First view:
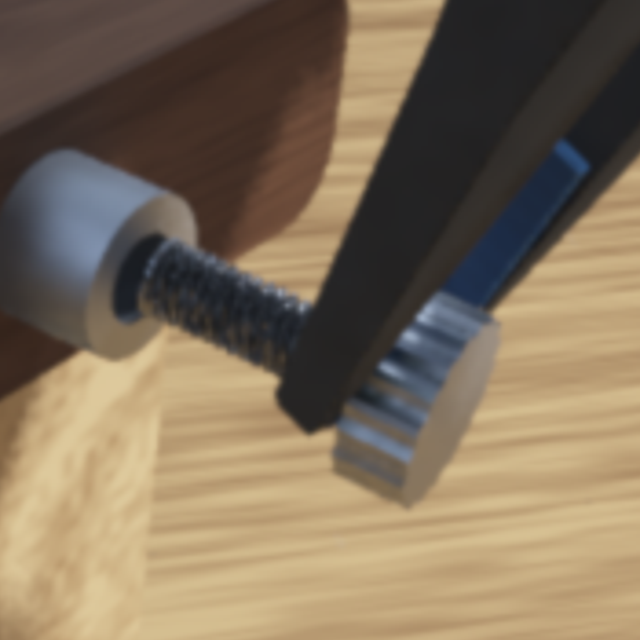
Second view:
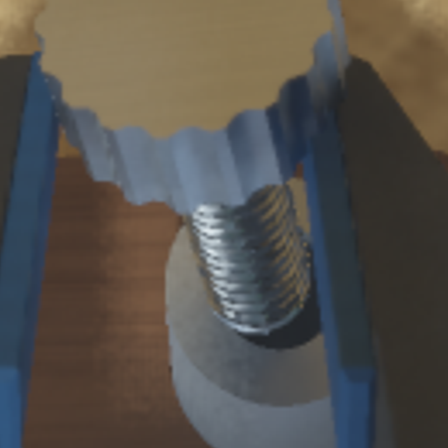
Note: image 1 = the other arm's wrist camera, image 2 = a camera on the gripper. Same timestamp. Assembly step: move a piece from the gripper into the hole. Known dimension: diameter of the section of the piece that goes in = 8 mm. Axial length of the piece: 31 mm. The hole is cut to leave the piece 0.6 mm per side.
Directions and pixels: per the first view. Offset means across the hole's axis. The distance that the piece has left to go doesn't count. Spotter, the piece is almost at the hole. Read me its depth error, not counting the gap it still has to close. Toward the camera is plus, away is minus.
-1.0 mm
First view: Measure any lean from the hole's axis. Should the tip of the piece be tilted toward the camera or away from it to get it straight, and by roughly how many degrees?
Away from the camera, 11°
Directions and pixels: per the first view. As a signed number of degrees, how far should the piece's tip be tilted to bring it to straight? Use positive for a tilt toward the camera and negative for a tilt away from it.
-11°
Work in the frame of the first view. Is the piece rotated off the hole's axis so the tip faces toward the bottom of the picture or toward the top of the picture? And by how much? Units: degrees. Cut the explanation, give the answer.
up, 1°
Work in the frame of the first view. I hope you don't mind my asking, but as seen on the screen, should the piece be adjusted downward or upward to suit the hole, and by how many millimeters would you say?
Downward, 1.0 mm
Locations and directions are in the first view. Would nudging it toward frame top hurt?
Yes
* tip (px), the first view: (158, 274)
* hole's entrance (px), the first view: (141, 278)
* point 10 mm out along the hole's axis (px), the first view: (227, 318)
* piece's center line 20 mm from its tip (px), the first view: (344, 363)
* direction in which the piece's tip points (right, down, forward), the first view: [-0.86, -0.44, 0.25]
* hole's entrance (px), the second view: (277, 284)
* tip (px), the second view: (258, 283)
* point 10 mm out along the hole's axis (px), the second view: (278, 219)
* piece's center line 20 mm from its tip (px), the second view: (213, 113)
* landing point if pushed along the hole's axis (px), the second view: (258, 288)
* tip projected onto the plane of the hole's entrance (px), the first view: (151, 271)
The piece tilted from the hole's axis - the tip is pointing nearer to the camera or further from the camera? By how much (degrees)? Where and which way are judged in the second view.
nearer, 6°
